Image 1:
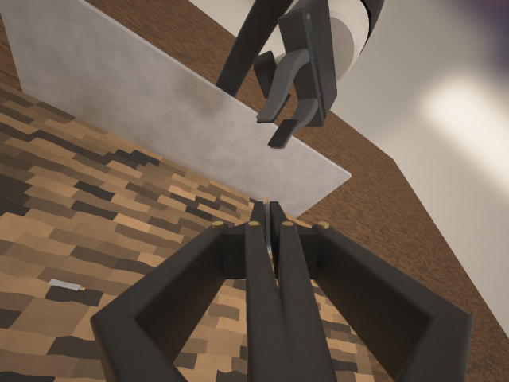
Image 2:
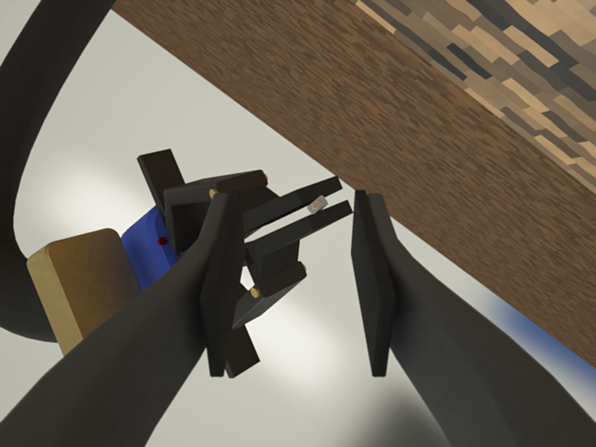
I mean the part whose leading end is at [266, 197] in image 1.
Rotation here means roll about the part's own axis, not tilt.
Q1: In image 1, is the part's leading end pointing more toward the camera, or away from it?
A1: Away

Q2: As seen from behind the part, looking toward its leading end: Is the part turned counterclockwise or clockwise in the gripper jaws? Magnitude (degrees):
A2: Clockwise, 17°

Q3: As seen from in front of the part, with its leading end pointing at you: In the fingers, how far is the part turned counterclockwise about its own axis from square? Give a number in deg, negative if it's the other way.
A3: 17

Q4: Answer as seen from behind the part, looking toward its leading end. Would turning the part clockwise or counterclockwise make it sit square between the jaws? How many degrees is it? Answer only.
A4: Counterclockwise, 17°

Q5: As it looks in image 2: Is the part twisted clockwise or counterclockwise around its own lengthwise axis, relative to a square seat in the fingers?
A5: Counterclockwise
